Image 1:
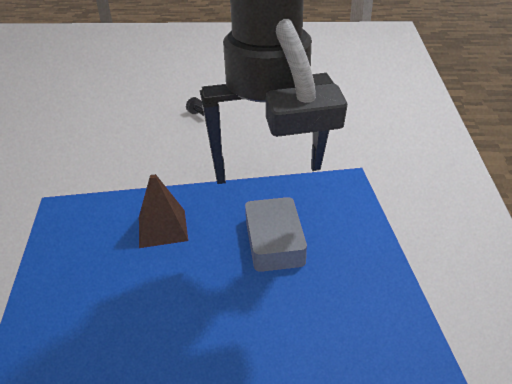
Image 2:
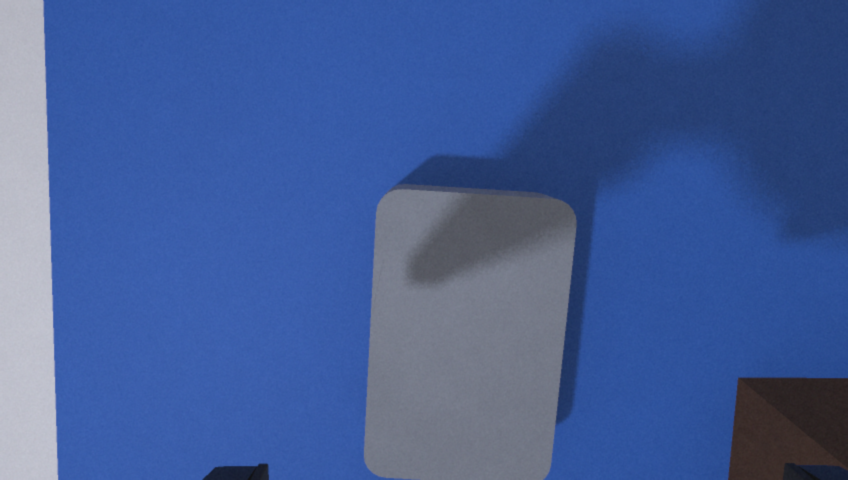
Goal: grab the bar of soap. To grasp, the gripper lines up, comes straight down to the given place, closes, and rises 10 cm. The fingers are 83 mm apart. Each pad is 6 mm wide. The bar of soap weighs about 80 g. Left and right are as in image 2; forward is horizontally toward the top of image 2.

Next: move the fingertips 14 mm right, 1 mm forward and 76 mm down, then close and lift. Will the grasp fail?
Yes.

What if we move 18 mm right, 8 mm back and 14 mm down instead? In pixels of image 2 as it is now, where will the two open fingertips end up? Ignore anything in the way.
[385, 475] and [822, 474]

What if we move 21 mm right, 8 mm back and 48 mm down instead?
[408, 398] and [740, 397]

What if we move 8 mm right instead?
[317, 479] and [829, 479]
